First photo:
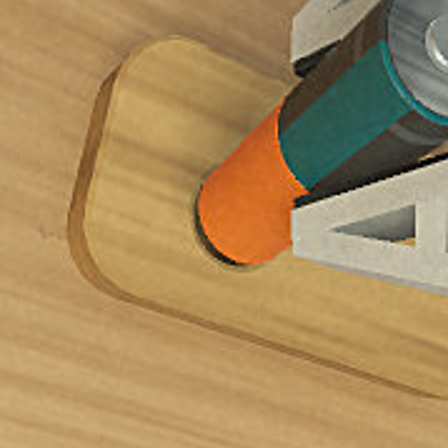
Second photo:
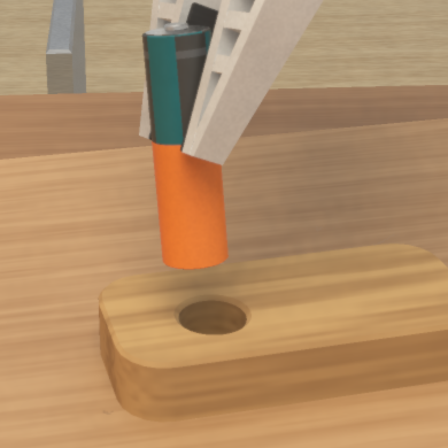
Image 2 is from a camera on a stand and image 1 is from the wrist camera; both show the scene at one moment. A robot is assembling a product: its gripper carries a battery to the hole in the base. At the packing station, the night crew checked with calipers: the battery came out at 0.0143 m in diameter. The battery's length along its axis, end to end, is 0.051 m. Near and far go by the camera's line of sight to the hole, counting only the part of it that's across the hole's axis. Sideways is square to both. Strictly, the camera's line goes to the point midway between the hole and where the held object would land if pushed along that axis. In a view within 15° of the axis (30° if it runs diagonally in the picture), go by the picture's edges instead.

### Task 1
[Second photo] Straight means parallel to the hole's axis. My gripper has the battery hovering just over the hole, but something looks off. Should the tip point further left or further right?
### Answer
Further left.
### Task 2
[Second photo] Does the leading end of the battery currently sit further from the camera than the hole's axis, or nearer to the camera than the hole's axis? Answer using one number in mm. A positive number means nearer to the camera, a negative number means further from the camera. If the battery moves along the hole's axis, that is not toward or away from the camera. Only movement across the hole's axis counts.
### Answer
4.6
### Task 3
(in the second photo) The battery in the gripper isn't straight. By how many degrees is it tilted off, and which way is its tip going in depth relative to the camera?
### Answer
10.5°, tip toward the camera
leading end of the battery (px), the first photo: [244, 214]
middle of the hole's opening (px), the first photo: [240, 216]
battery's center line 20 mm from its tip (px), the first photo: [306, 164]
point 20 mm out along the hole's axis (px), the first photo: [291, 201]
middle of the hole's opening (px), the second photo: [212, 314]
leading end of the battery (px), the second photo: [195, 259]
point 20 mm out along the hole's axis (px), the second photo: [213, 235]
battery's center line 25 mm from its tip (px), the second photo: [186, 147]
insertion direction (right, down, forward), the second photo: [0.02, 0.91, 0.41]
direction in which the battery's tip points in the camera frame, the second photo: [0.10, 0.97, 0.23]
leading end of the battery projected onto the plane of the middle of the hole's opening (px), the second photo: [195, 324]
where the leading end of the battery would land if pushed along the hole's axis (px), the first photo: [207, 226]
